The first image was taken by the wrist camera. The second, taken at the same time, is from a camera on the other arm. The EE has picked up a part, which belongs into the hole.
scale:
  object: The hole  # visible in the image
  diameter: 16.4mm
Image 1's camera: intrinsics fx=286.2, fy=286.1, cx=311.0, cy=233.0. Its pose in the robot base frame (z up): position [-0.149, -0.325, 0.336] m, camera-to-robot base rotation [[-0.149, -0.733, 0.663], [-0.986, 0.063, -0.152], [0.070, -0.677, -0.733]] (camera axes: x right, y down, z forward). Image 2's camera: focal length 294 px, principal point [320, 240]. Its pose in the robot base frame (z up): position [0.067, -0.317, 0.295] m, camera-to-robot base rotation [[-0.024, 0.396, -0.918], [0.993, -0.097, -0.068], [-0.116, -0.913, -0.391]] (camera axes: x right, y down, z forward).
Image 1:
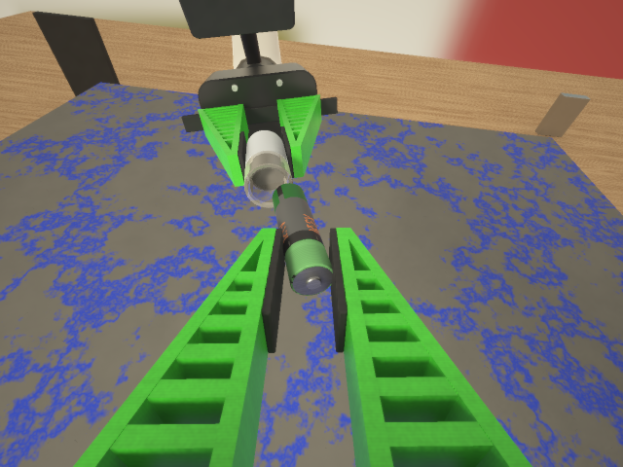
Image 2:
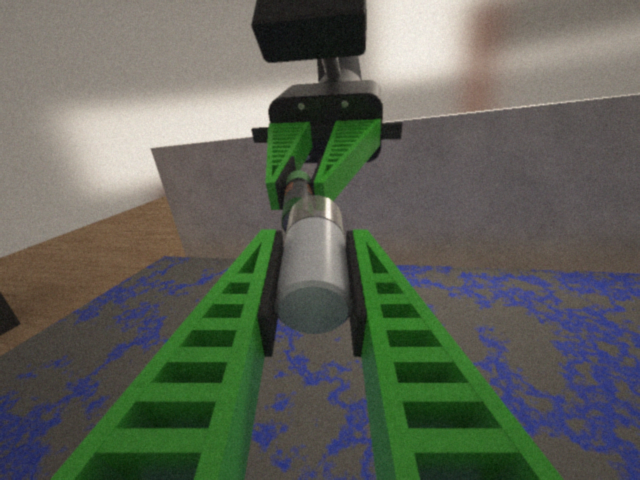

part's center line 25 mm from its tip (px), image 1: [298, 231]
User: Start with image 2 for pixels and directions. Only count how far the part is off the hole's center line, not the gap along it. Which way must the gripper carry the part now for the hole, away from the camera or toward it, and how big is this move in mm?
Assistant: Toward the camera, 5.1 mm.
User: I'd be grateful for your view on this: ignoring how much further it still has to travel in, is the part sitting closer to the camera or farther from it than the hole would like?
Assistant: farther
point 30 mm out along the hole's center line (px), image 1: [272, 225]
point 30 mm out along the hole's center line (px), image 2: [316, 187]
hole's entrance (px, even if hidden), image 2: [315, 218]
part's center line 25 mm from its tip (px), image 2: [298, 199]
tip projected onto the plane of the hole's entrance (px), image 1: [287, 193]
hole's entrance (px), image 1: [269, 187]
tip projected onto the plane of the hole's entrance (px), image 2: [297, 227]
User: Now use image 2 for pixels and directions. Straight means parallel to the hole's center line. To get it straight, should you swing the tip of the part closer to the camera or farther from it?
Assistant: farther
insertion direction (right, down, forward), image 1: [-0.16, -0.58, 0.80]
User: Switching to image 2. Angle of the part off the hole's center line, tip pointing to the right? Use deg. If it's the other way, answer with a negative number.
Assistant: 3
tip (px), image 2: [297, 223]
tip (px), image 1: [288, 197]
